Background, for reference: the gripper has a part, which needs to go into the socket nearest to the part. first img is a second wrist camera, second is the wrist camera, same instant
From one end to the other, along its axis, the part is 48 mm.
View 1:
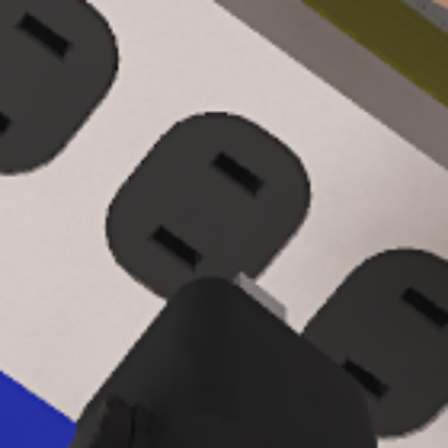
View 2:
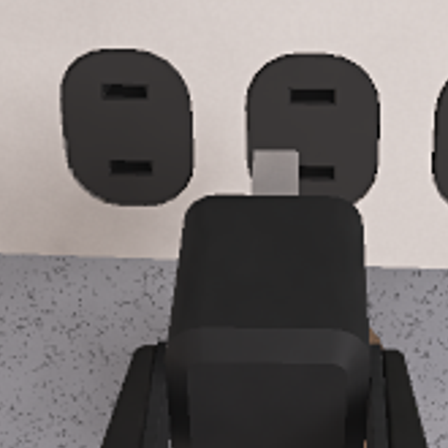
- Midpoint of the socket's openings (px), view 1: (207, 211)
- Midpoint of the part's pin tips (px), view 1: (223, 338)
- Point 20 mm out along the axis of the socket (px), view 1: (199, 306)
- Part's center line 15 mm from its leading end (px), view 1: (222, 405)
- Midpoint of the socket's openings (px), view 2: (312, 135)
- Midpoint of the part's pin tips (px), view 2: (276, 193)
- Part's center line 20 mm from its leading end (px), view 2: (273, 275)
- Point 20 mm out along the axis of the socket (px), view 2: (301, 185)
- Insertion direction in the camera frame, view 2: [0.08, -0.53, 0.84]
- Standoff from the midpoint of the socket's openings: 23 mm
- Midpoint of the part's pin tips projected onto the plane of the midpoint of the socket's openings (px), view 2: (291, 135)
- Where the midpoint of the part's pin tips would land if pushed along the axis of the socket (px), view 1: (229, 226)
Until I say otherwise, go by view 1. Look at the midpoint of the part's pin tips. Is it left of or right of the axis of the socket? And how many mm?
3 mm right
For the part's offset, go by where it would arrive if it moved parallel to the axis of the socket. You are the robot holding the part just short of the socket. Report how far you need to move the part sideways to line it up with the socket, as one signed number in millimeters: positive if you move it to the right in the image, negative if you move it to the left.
-3 mm
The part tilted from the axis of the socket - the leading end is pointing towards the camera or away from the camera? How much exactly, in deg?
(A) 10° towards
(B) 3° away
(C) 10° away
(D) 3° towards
C
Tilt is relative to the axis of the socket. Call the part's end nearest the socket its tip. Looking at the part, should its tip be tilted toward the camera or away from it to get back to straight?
toward
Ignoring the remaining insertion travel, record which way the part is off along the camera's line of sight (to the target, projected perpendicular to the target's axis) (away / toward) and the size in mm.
Away, 2 mm
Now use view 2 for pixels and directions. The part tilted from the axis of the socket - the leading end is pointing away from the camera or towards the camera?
Towards
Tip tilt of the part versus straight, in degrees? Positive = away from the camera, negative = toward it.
-8°
